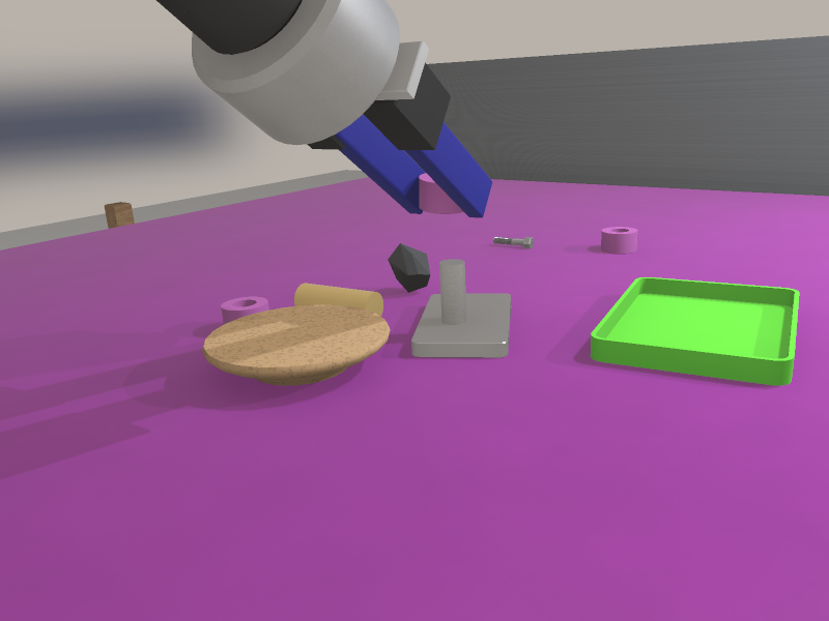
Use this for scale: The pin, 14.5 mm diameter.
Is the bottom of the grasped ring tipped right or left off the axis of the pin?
Left
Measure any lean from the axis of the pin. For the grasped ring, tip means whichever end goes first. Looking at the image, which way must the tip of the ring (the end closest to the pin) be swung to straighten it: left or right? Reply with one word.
right
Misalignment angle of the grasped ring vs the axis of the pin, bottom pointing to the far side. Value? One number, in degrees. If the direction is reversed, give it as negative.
6
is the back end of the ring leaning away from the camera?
no
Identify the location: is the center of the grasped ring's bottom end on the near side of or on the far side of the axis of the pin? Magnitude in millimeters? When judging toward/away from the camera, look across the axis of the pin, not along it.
Unclear from this view: probably between 6 mm to the near side and 5 mm to the far side. A closer look or another angle would help.
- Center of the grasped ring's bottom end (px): (445,207)
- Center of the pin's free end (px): (452,262)
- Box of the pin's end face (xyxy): [439, 259, 464, 265]
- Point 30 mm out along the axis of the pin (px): (450,209)
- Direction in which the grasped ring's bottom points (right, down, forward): [0.01, 0.91, 0.40]
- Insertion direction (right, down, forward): [0.05, 0.95, 0.31]
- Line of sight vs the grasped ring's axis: 74°
